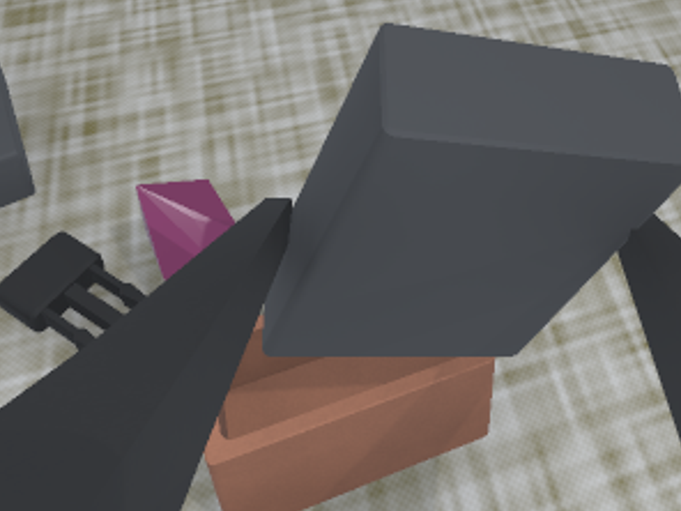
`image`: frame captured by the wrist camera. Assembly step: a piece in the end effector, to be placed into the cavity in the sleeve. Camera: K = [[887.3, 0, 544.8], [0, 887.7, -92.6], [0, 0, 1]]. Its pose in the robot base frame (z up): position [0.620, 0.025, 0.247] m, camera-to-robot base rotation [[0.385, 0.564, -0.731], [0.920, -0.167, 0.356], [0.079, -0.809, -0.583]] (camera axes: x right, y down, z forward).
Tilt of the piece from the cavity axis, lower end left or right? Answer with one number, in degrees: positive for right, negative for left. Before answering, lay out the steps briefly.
Lower end at (395, 307)
50 mm back along its center line: (478, 190)
If it were straight, that would be at (390, 160)
The difference has a component of 84.6 px right
At about 5.4 px/mm, that's 84.6 / 5.4 = 15.7 mm
Its rear end leans asin(15.7 / 50) = 18° that way, so its lower end points left
=> -18
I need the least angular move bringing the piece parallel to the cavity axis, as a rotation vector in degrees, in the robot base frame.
[17, -11, 0]
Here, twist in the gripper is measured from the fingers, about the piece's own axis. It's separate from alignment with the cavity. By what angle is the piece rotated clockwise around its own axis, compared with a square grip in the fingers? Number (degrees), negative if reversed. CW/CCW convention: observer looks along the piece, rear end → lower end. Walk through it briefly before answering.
Across its lower end, its midline runs from (267, 304) to (510, 309)
Square in the fingers, that would run from (269, 288) to (512, 324)
So it's rolled about 7° counterclockwise
=> -7
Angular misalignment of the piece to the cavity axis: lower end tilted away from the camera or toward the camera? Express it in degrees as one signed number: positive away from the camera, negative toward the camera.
8
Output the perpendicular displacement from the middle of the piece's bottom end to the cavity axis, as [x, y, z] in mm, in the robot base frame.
[-6.4, -10.7, 0.0]
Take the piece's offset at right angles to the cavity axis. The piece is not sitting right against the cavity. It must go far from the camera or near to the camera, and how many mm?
Far from the camera, by 4.4 mm.
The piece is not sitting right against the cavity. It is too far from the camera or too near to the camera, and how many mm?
Too near to the camera, by 4.4 mm.
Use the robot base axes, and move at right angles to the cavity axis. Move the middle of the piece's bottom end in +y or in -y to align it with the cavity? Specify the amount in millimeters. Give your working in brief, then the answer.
Move right ≈ -11.7 mm, along [0.17, 0.98, 0.00]
Move away from the camera ≈ 4.4 mm, along [-0.98, 0.17, 0.00]
y: -11.7 × 0.98 + 4.4 × 0.17 = -10.7 mm
=> -y, 10.7 mm
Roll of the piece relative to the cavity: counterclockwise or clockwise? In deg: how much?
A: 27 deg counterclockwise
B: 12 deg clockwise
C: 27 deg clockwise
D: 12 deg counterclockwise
B
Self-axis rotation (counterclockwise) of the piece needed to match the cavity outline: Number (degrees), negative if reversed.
12
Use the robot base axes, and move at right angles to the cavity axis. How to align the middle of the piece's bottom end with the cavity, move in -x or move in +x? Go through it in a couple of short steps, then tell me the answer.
Move right ≈ -11.7 mm, along [0.17, 0.98, 0.00]
Move away from the camera ≈ 4.4 mm, along [-0.98, 0.17, 0.00]
x: -11.7 × 0.17 + 4.4 × -0.98 = -6.3 mm
=> -x
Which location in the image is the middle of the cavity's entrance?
(345, 347)
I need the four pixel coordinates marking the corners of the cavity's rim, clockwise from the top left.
(209, 344), (449, 267), (479, 350), (221, 443)
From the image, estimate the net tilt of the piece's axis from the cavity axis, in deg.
20 deg
